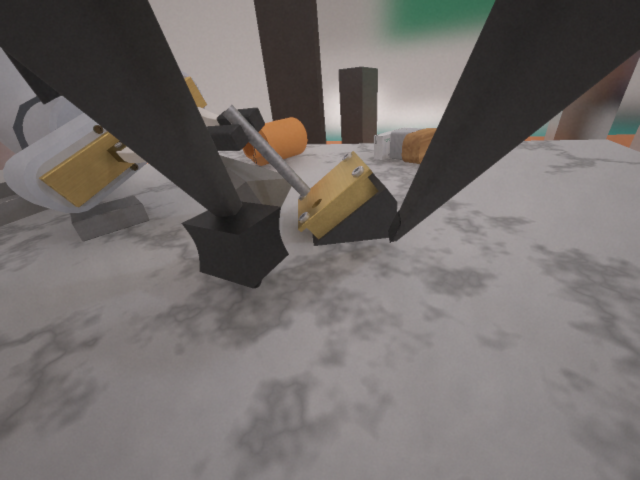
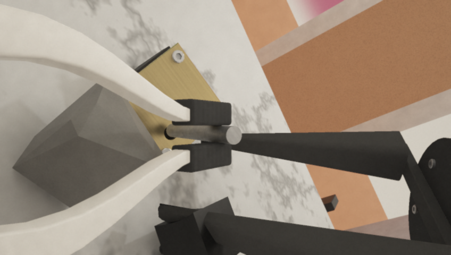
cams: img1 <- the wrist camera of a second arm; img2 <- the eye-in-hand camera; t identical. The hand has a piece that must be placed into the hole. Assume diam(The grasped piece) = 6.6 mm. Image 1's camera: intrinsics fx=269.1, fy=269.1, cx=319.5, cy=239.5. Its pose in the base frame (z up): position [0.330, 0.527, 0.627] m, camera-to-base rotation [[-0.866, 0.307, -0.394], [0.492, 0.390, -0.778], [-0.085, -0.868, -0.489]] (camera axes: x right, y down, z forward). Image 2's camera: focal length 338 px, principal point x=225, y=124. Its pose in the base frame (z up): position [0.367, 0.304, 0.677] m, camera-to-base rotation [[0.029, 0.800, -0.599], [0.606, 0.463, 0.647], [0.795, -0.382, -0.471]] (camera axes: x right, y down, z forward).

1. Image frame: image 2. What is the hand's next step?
Move the piece 1.4 mm toward the bottom of the picture and 2.3 mm away from the viewer. Then slide it straight in.
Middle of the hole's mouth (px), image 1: x=316, y=203
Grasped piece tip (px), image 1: x=306, y=192
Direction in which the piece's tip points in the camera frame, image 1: [0.65, 0.63, 0.43]
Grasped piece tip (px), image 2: x=172, y=130
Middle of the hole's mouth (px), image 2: x=170, y=132
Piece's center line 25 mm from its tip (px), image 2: x=195, y=132
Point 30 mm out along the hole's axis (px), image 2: x=195, y=134
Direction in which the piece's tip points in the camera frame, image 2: [-0.53, -0.02, 0.85]
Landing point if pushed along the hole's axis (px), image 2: x=166, y=130
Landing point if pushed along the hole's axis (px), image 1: x=315, y=202
